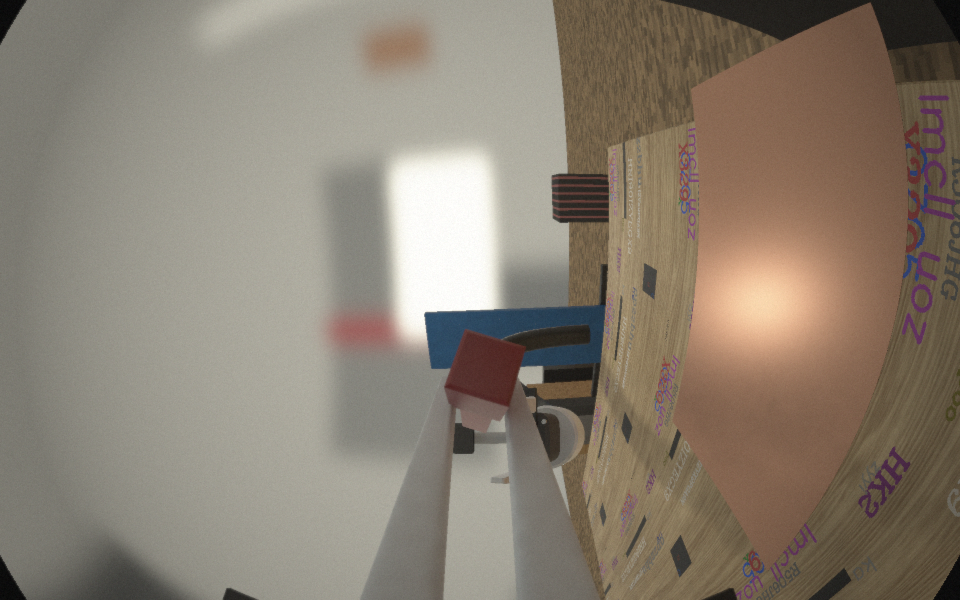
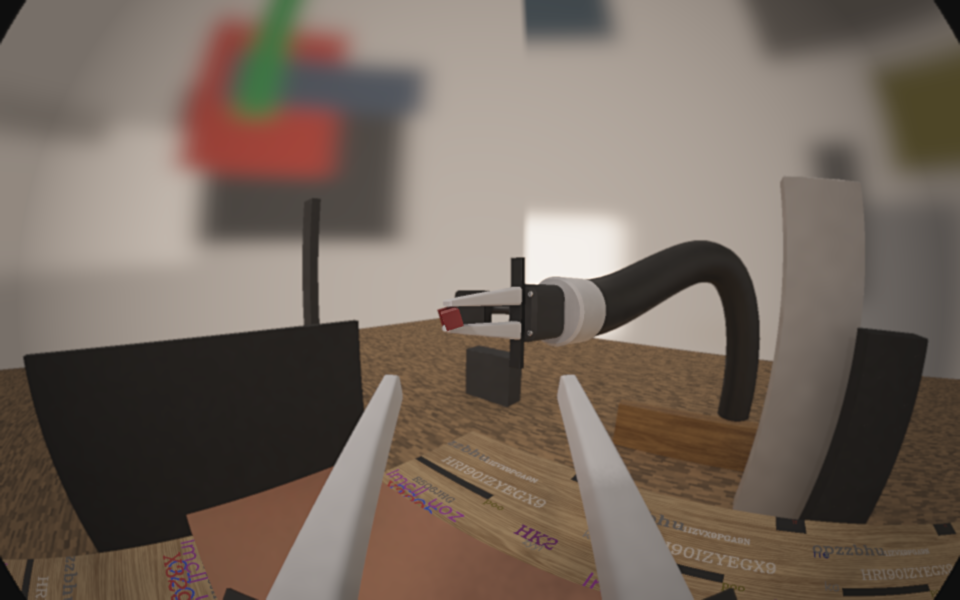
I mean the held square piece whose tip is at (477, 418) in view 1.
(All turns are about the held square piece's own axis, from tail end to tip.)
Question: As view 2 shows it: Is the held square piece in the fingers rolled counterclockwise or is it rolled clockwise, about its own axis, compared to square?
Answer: counterclockwise
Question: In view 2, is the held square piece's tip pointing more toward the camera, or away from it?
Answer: toward
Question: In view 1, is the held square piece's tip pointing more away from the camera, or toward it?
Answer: away
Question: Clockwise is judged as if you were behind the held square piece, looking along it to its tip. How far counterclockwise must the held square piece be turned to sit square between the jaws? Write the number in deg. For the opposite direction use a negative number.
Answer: 17
